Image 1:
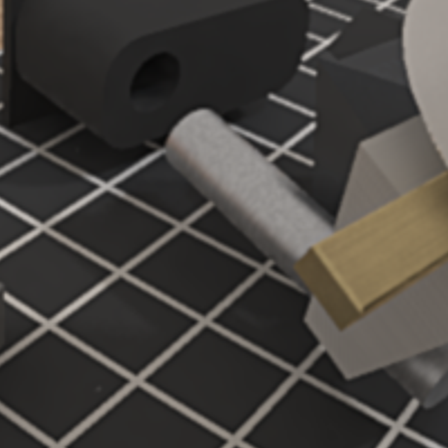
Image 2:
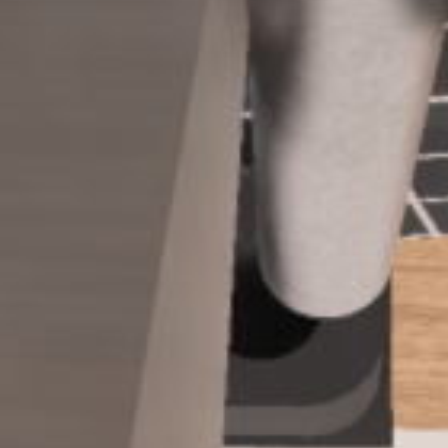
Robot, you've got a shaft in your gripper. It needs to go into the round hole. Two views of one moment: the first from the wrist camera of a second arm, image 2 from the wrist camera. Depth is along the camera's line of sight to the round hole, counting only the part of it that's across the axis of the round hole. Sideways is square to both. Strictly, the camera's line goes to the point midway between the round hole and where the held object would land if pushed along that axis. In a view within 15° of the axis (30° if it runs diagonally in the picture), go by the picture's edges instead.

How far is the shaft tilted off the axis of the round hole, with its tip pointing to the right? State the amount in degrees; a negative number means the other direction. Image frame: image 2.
-3
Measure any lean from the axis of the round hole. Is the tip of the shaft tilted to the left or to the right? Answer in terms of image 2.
The tip is tilted to the left.
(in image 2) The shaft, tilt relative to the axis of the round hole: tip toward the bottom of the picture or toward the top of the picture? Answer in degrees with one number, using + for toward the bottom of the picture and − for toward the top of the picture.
6
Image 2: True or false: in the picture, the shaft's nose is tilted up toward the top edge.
False
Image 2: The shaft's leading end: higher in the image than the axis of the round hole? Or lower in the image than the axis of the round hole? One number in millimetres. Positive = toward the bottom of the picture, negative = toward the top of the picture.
-0.3
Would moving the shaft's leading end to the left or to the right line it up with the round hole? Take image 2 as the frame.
left
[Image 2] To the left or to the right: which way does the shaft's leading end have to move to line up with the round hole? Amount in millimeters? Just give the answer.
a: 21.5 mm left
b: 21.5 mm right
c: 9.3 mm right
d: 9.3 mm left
d
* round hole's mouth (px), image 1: (155, 82)
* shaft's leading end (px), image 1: (192, 137)
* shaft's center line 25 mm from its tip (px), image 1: (260, 200)
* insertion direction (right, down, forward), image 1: [-0.62, -0.44, 0.65]
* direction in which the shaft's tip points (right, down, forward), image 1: [-0.57, -0.54, 0.62]
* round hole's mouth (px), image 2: (261, 299)
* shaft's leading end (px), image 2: (326, 254)
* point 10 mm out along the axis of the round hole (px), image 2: (255, 283)
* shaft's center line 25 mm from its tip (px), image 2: (333, 166)
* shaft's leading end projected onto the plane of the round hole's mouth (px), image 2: (329, 297)
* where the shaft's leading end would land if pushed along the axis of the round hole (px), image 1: (127, 92)
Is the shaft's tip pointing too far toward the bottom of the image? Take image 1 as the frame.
No
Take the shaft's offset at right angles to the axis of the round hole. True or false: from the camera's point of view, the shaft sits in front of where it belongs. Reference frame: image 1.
True
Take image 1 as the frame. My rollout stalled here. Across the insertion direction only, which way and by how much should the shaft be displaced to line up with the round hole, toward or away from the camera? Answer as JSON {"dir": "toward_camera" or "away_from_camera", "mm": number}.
{"dir": "away_from_camera", "mm": 6.9}
